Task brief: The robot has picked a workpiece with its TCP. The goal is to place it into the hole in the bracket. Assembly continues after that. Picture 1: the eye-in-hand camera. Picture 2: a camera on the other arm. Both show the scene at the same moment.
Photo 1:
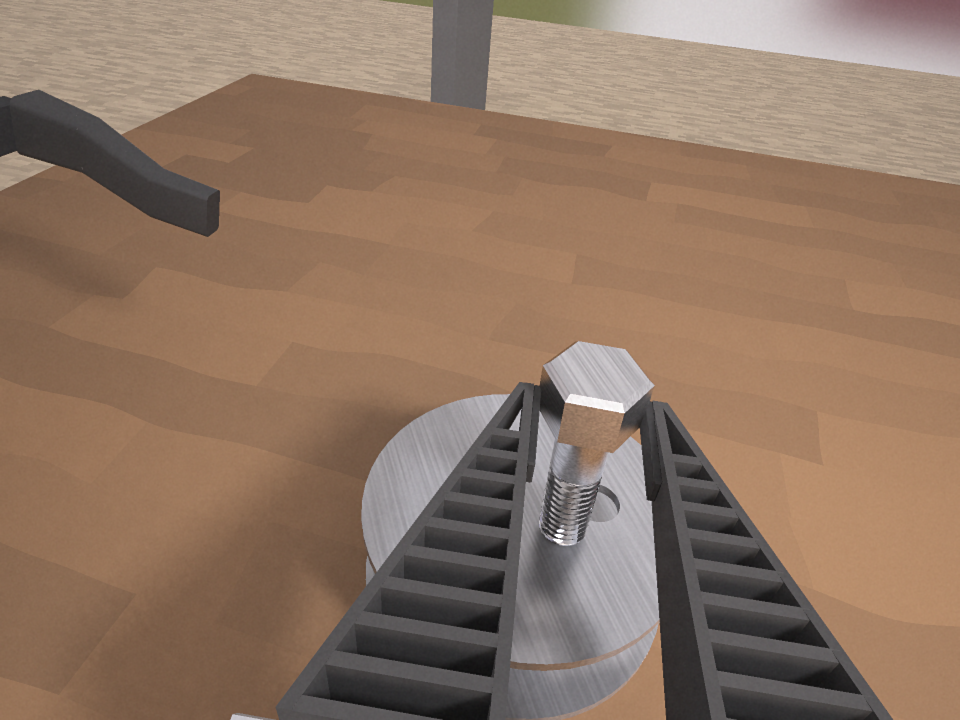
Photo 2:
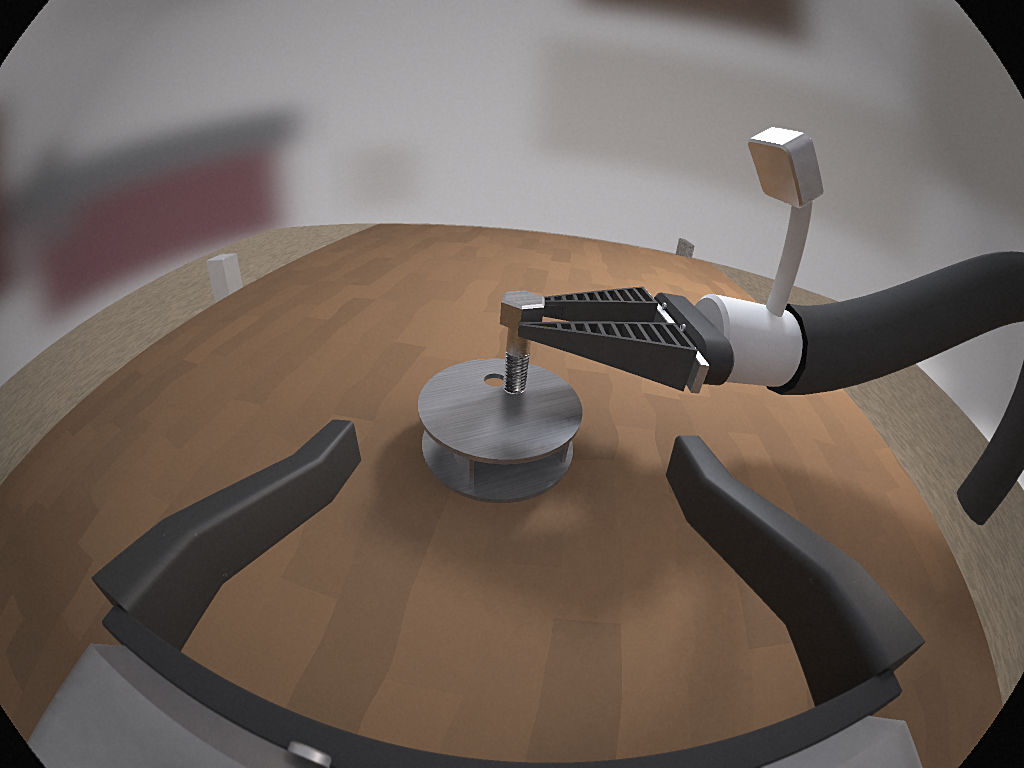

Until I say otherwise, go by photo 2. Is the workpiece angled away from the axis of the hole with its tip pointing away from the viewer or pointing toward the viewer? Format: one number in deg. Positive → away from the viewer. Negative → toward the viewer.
1
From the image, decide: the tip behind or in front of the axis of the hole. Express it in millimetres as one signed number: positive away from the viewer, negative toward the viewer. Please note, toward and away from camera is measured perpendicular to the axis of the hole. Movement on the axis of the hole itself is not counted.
-11.0
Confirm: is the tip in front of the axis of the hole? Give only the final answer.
Yes
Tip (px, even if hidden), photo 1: (562, 526)
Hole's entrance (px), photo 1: (595, 502)
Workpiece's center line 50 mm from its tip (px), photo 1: (588, 416)
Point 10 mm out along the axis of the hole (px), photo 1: (601, 482)
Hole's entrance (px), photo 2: (495, 379)
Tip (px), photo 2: (513, 388)
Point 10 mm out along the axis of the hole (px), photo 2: (495, 367)
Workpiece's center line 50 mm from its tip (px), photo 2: (521, 322)
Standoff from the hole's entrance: 1.4 mm
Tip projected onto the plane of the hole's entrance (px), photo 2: (513, 390)
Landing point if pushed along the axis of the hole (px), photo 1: (561, 528)
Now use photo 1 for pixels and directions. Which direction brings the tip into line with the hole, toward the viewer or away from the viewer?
Away
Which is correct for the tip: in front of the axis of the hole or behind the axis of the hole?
In front
